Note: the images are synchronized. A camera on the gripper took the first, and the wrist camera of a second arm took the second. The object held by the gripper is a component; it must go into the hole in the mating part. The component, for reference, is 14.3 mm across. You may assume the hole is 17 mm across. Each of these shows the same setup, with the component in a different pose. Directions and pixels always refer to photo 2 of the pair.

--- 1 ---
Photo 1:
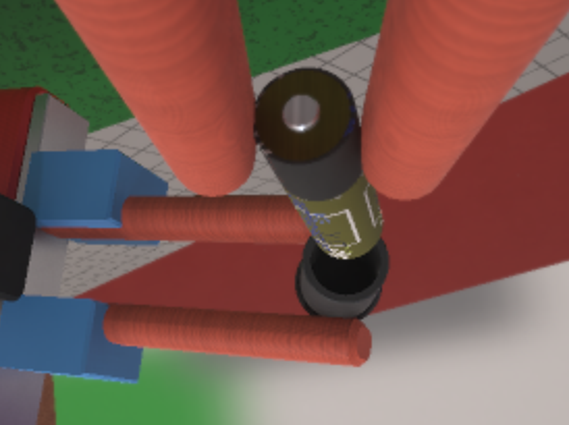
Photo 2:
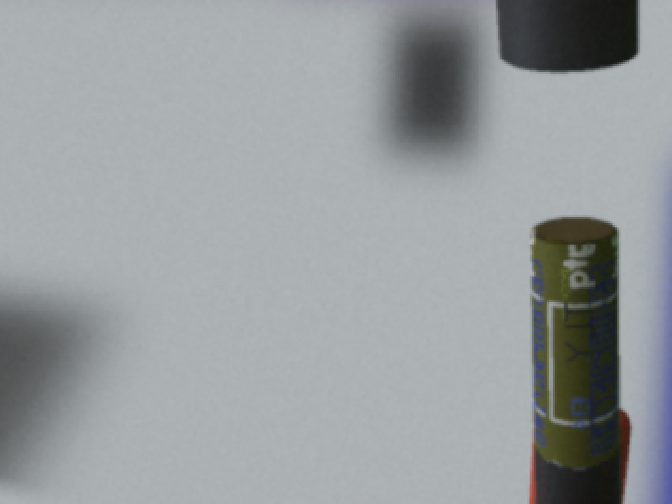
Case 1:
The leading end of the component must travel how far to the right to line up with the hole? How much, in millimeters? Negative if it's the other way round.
0.1
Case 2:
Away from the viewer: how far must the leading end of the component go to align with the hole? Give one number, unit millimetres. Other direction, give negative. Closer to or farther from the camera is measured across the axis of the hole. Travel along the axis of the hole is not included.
2.0
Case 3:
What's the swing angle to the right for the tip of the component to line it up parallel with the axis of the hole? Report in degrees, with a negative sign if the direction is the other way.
-1
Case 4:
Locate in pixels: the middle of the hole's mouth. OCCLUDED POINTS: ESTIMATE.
(569, 54)
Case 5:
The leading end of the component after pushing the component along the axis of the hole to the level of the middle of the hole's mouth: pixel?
(568, 57)

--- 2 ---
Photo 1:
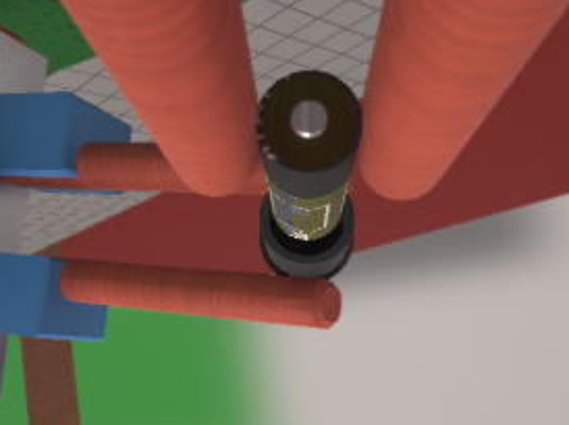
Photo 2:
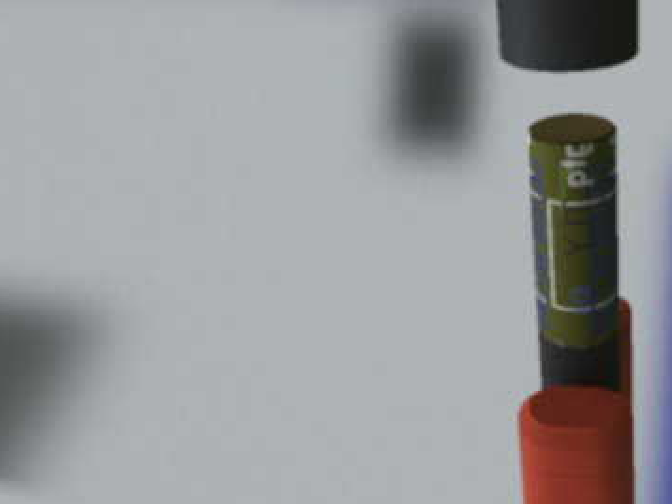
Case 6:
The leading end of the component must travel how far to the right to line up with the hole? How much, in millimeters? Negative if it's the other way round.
0.0
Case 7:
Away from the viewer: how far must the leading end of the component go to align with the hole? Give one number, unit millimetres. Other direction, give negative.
0.0
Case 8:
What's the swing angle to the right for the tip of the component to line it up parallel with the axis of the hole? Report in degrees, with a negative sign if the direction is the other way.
0
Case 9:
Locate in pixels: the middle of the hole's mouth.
(569, 54)
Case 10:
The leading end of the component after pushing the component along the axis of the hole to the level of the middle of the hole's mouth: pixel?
(569, 54)

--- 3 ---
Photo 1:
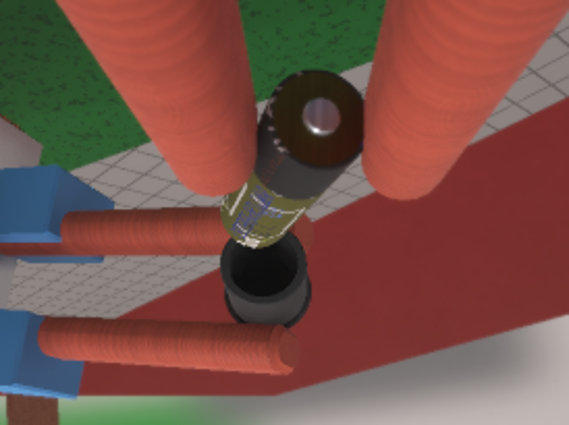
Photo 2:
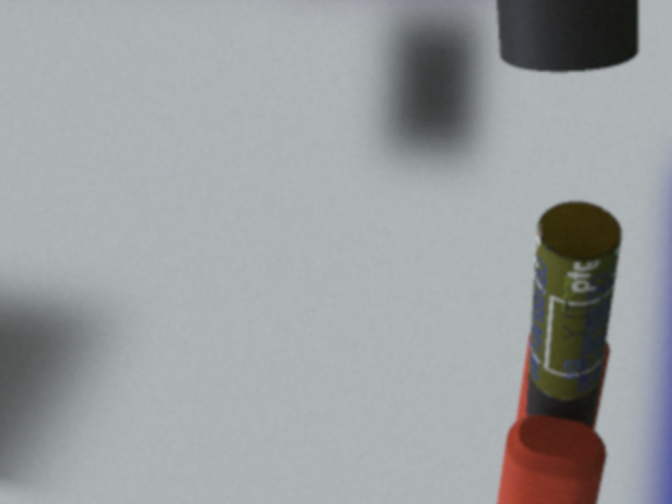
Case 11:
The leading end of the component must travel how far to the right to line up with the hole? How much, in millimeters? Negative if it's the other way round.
-0.7
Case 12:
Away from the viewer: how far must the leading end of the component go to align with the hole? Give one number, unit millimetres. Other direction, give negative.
0.1
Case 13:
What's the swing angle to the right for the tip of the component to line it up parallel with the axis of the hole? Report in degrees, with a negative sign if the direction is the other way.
-6
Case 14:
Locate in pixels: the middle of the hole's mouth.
(569, 54)
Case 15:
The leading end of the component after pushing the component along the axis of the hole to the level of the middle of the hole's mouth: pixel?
(574, 54)

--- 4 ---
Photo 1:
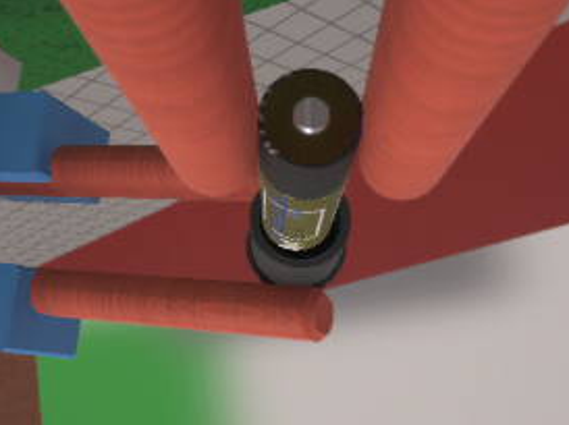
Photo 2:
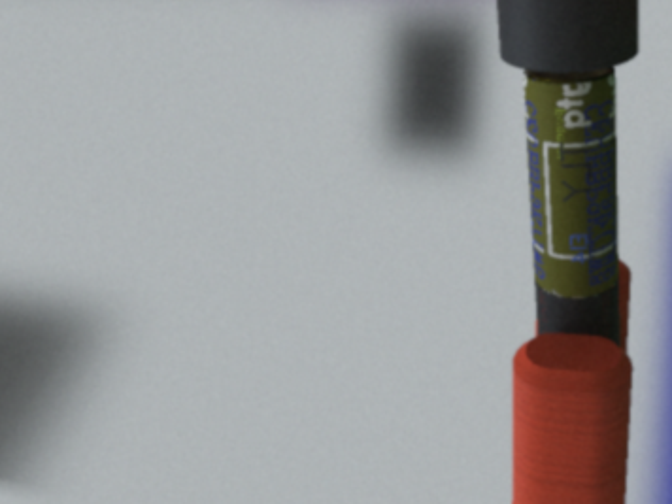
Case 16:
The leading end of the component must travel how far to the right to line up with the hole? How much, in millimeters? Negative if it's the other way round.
0.1
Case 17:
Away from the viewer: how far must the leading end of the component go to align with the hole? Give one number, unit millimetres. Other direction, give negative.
0.7
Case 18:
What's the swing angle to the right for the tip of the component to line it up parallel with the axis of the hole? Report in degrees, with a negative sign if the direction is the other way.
0
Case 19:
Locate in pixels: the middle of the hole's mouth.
(569, 54)
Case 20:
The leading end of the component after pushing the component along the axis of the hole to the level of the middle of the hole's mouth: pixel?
(568, 55)

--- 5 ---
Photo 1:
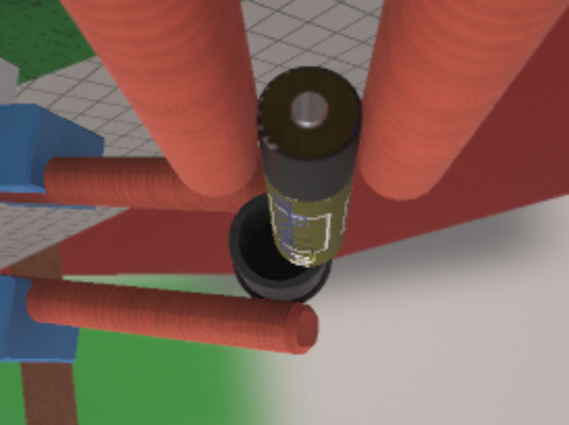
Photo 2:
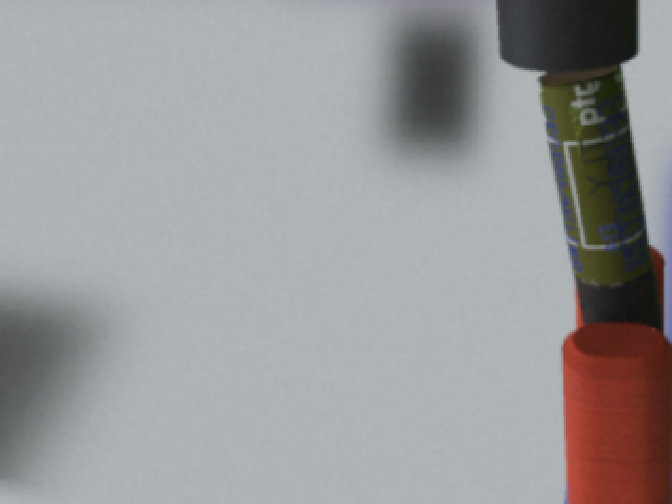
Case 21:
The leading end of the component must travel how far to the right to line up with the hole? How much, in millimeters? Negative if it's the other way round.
-1.4
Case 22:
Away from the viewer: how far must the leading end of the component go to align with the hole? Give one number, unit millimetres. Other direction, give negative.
-6.1
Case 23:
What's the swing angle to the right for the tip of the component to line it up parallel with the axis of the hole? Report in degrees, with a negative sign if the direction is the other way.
8
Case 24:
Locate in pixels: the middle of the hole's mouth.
(569, 54)
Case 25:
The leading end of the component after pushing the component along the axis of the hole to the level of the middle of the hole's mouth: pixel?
(577, 45)

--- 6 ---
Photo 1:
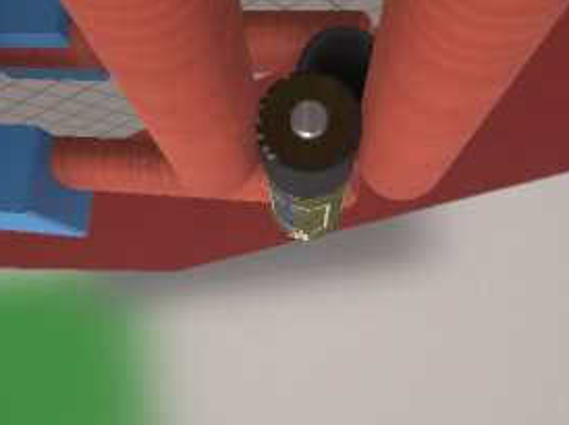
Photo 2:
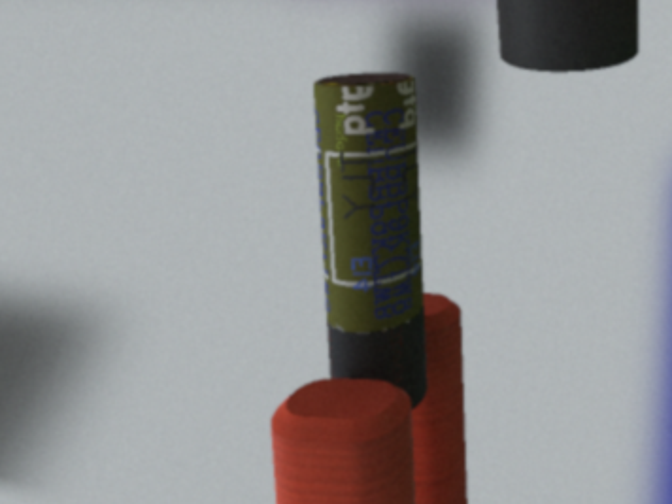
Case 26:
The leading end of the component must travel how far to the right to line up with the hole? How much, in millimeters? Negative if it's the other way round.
30.6
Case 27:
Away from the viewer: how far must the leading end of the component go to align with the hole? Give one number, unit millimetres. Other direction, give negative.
0.3
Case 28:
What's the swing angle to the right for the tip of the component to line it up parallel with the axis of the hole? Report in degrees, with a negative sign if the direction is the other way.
-3
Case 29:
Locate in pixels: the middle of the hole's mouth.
(569, 54)
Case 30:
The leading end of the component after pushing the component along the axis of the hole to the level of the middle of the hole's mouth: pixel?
(364, 70)
